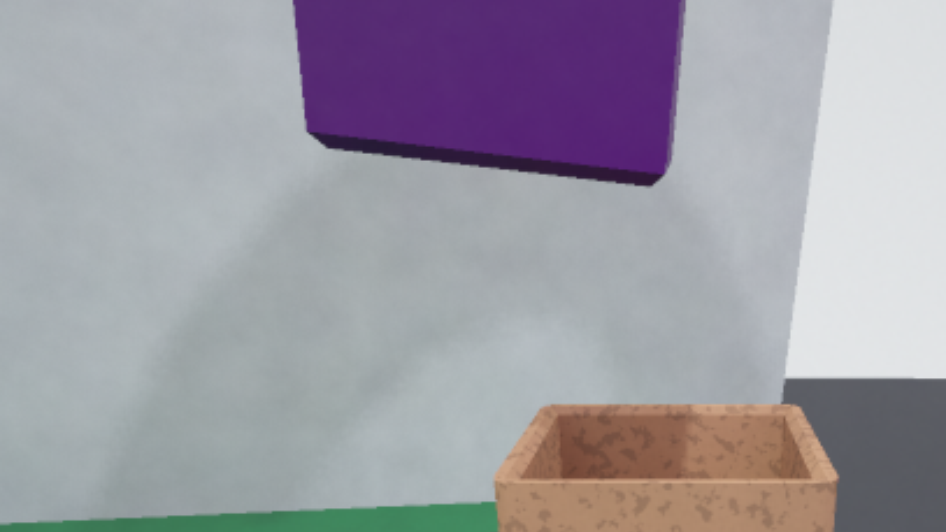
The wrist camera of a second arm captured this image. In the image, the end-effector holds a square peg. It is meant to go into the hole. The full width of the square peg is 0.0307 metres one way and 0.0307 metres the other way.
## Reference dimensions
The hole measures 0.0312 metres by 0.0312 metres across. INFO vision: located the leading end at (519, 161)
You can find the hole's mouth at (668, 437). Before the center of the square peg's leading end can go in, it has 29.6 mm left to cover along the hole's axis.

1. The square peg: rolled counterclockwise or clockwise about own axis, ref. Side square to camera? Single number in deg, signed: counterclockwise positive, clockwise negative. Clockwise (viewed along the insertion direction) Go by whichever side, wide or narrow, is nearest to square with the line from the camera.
-10.1

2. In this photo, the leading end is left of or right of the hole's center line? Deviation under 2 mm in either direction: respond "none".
Left

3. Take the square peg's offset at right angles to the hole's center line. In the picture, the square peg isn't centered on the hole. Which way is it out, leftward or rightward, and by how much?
Leftward, 15.2 mm

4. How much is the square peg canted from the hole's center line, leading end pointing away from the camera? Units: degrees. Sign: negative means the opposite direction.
4.9

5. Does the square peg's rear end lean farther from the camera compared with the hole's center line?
No

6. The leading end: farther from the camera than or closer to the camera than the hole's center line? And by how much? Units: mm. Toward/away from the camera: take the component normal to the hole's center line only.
Closer, 0.9 mm

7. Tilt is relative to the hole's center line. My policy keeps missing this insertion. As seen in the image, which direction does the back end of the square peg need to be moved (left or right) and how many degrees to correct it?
Left, 5.7 degrees

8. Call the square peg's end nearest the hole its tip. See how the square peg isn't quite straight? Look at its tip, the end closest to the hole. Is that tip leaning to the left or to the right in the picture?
Left

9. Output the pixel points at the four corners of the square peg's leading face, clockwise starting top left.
(327, 148), (420, 141), (660, 170), (651, 187)

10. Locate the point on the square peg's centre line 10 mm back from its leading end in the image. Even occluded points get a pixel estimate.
(520, 46)

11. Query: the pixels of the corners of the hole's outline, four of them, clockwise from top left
(557, 407), (783, 407), (816, 476), (514, 476)

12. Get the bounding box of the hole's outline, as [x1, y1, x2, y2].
[514, 407, 816, 476]

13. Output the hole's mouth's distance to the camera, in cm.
10.1 cm

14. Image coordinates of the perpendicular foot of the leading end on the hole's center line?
(666, 162)

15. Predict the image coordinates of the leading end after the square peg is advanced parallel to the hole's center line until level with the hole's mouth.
(540, 442)
